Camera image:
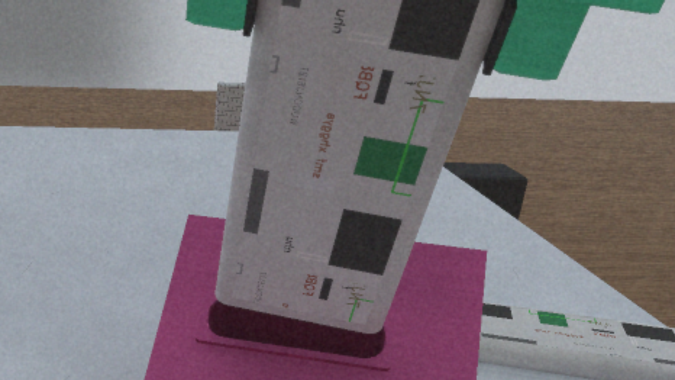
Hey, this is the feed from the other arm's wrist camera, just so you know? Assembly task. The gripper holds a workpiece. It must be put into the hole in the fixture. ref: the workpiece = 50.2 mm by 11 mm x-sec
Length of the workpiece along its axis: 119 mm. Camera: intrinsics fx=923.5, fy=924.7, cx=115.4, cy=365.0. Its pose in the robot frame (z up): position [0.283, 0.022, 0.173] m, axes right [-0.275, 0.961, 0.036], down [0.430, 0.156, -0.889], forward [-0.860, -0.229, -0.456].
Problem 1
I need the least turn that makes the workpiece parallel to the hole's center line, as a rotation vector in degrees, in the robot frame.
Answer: [5, 10, -3]
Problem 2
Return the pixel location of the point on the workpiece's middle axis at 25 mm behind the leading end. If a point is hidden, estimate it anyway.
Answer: [312, 249]
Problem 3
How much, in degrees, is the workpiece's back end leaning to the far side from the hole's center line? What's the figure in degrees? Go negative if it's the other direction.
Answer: 9.3
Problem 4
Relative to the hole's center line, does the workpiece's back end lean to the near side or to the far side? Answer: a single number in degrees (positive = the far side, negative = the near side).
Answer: 9.3
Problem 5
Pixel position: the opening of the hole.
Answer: [295, 326]
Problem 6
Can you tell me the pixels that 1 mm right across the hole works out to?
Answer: 3.3
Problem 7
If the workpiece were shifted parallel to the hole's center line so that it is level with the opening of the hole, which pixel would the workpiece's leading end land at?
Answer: [296, 320]
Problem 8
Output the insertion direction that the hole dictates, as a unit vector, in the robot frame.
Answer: [-0.57, 0.00, -0.82]
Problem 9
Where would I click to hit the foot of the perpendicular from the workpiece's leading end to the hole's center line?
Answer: [296, 314]
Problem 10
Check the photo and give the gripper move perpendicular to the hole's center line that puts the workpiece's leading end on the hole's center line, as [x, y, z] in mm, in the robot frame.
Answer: [1.8, -0.1, -1.2]
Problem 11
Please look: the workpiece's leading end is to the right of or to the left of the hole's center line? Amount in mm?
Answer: 0.3 mm right
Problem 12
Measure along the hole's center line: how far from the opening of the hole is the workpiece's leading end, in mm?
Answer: 6.9 mm
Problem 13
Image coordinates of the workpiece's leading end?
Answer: [297, 308]
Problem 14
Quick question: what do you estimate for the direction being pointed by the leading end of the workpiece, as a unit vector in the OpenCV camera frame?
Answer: [-0.01, 0.61, 0.79]
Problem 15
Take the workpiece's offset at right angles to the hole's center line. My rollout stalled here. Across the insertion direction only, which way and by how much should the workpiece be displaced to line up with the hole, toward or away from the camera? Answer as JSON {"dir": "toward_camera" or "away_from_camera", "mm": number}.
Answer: {"dir": "toward_camera", "mm": 2.1}
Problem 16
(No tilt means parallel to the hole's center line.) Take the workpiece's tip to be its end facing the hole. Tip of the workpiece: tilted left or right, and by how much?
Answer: Left by 6.5°
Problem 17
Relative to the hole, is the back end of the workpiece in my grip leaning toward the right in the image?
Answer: Yes
